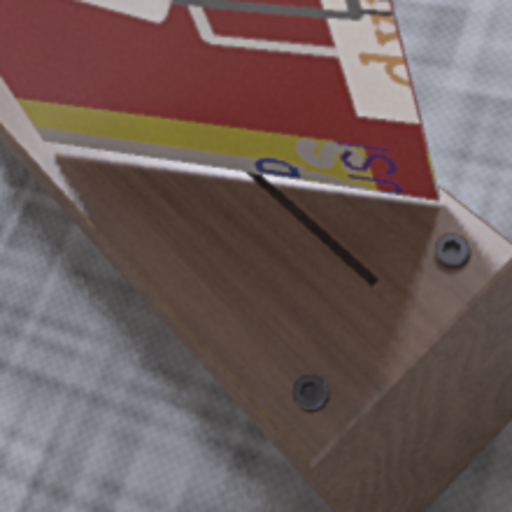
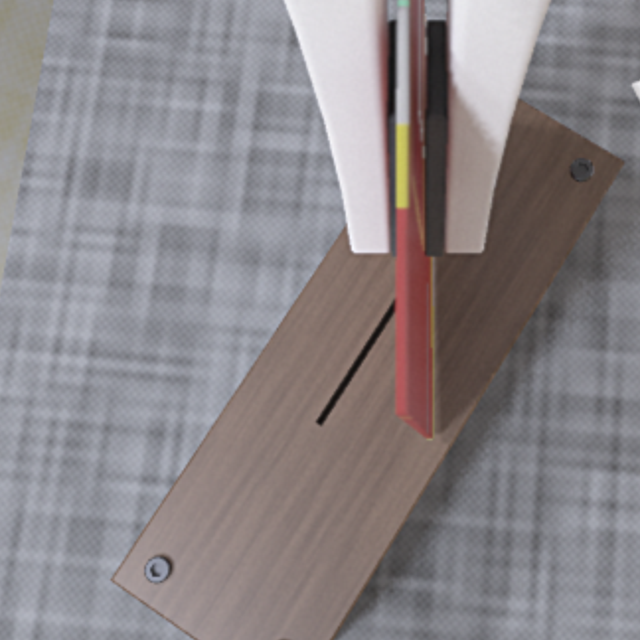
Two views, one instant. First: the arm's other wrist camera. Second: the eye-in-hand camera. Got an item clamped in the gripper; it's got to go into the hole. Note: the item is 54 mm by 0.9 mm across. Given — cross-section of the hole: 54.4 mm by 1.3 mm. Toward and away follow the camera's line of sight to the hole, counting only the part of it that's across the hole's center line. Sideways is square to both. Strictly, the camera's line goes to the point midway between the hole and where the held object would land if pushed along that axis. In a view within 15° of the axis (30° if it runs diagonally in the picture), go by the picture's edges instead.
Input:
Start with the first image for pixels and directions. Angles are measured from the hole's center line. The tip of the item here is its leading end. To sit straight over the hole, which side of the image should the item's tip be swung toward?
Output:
Right
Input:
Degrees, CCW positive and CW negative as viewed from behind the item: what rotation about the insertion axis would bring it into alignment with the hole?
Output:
-32°
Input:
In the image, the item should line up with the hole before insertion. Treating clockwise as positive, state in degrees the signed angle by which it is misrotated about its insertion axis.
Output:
-32°
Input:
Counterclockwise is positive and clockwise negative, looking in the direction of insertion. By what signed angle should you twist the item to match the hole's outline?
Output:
-32°
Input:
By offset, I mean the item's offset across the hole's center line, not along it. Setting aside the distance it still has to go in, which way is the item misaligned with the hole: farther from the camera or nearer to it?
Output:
Nearer
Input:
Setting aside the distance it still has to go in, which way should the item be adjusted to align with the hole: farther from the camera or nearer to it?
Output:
Farther
